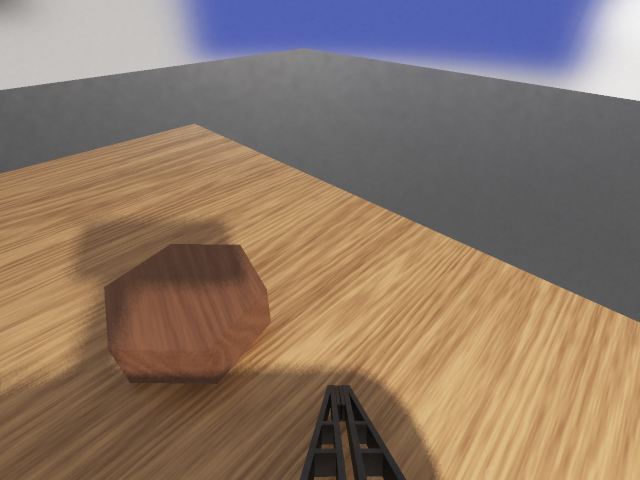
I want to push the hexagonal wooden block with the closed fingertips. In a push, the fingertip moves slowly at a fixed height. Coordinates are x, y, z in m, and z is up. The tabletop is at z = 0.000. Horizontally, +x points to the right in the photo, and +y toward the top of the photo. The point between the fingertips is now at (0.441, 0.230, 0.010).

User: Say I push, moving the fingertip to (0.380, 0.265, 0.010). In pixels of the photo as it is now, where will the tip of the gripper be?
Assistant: (216, 325)

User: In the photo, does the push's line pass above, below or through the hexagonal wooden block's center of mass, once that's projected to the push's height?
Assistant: Through it

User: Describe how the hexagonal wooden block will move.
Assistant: It slides along with almost no turn.

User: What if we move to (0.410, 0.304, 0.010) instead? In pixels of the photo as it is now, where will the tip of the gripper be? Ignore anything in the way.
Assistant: (281, 273)
